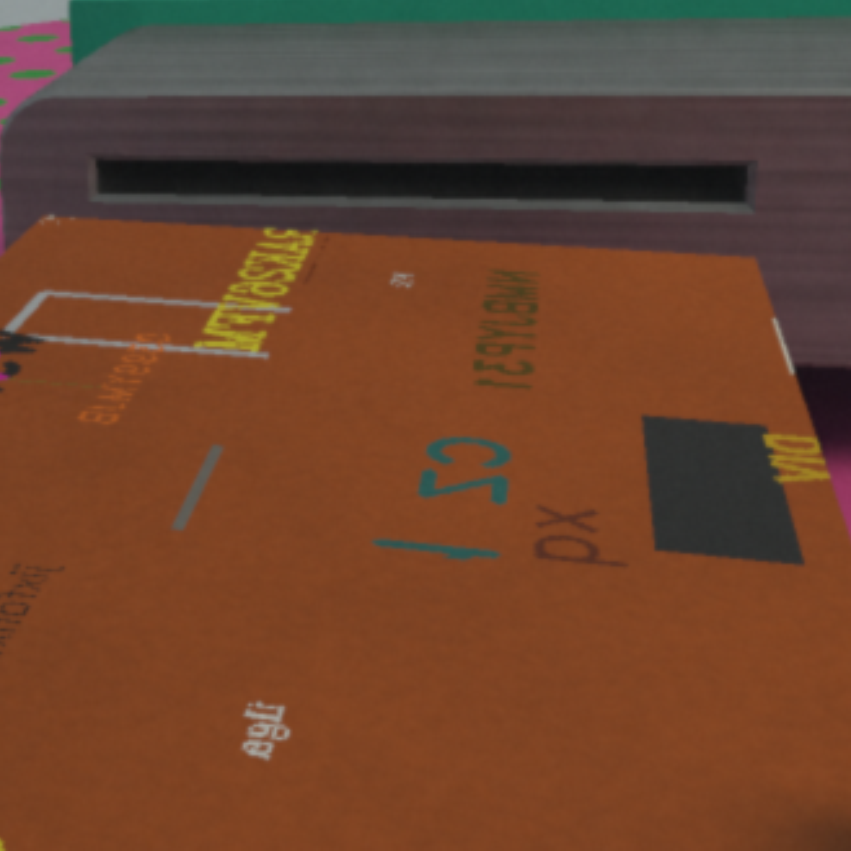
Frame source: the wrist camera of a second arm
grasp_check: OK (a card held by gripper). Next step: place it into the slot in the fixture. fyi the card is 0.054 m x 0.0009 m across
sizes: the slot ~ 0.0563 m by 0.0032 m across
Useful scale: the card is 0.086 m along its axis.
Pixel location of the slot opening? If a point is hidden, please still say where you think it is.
(404, 182)
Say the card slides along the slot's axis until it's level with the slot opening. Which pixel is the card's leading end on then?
(403, 178)
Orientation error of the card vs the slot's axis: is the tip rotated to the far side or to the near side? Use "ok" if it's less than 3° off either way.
ok
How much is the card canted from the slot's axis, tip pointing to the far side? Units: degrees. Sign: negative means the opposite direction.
0
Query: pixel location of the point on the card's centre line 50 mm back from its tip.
(272, 526)
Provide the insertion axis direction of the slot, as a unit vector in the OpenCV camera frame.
[0.26, -0.28, 0.93]
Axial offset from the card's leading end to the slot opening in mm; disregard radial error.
19.3 mm
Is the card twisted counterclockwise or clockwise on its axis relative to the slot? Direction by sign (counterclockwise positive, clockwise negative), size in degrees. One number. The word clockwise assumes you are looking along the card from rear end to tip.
-2
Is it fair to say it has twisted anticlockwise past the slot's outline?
No
